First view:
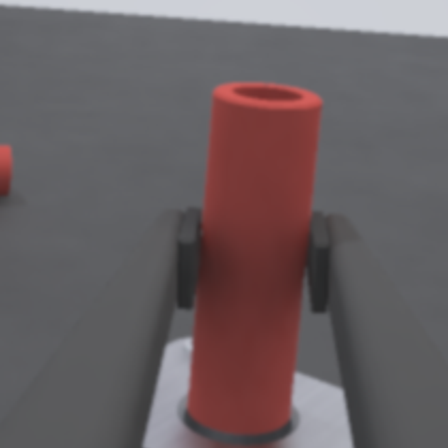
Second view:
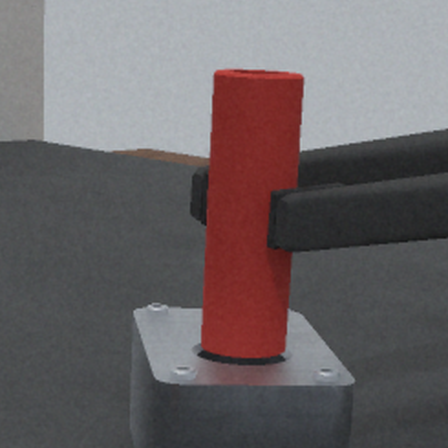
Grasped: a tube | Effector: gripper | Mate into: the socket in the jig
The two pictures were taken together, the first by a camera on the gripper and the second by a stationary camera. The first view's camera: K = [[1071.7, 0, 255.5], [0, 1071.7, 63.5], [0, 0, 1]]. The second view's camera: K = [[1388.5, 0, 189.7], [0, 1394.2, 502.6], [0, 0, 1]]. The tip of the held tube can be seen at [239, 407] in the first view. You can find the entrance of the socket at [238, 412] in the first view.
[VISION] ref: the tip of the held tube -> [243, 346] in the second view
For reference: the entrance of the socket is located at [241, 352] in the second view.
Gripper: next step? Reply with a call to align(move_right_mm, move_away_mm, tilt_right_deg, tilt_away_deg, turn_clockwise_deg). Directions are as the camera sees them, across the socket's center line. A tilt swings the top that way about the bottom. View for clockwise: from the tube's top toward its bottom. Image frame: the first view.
align(0.0, 0.2, 0, 0, 0)
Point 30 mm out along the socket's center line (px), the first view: [254, 241]
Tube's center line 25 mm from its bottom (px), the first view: [252, 264]
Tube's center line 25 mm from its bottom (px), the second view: [250, 223]
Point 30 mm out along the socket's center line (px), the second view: [250, 203]
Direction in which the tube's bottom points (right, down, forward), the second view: [-0.04, 0.94, 0.35]
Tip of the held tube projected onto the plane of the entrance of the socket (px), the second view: [242, 351]
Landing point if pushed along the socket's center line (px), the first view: [238, 413]
